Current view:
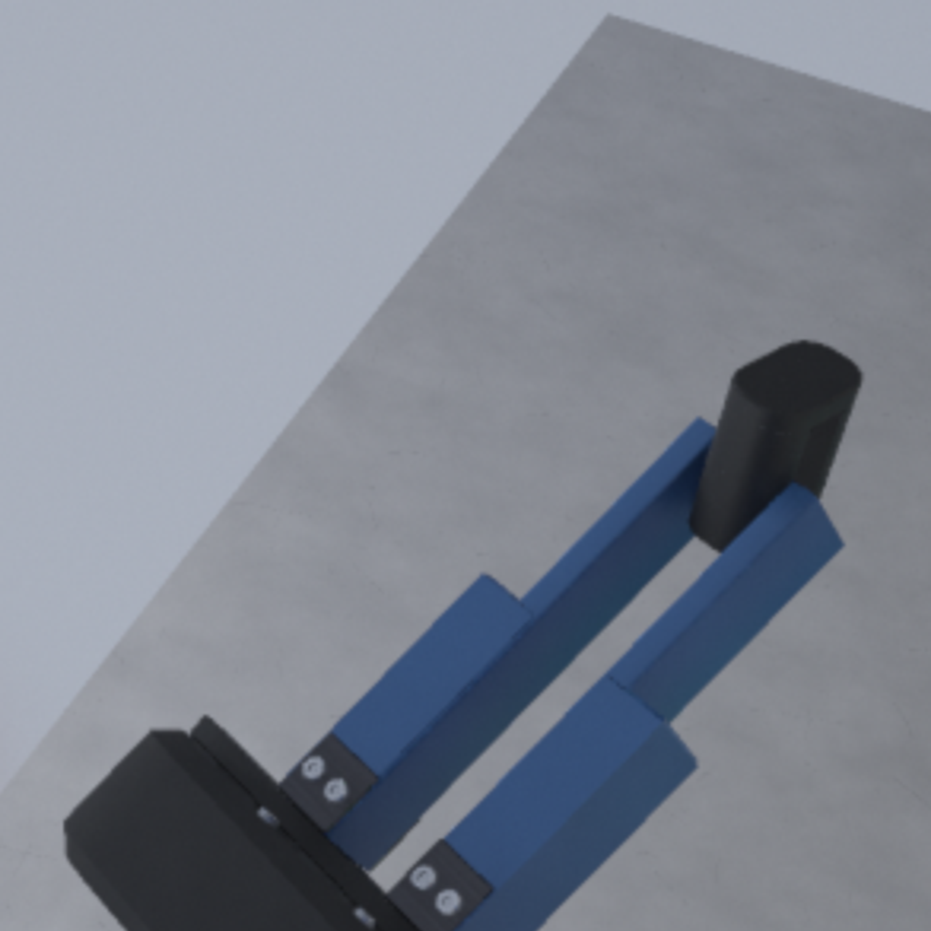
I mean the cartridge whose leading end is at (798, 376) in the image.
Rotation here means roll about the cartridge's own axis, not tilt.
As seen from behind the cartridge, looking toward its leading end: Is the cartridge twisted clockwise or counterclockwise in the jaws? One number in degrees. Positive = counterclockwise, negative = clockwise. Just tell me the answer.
-7
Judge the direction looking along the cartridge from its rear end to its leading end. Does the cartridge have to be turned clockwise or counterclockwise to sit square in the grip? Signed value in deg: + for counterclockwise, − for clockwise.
7
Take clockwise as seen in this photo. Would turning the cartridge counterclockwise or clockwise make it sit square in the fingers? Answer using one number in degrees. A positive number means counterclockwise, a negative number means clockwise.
-7
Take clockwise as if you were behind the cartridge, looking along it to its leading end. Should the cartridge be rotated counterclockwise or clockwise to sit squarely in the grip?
counterclockwise
